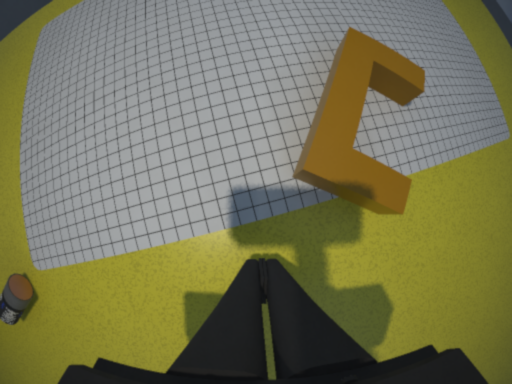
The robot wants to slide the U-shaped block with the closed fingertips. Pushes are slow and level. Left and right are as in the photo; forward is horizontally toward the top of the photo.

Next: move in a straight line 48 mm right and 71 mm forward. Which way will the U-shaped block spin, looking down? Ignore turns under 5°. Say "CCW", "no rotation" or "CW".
no rotation

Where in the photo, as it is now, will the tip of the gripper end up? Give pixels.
(346, 135)

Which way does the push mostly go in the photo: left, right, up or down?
up

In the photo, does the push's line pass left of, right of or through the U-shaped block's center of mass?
Through it

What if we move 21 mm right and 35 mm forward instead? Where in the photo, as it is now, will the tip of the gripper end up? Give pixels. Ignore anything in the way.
(303, 202)

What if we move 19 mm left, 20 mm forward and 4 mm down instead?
(223, 231)

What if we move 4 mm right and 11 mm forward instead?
(269, 249)

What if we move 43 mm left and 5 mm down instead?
(180, 266)

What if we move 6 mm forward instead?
(261, 258)
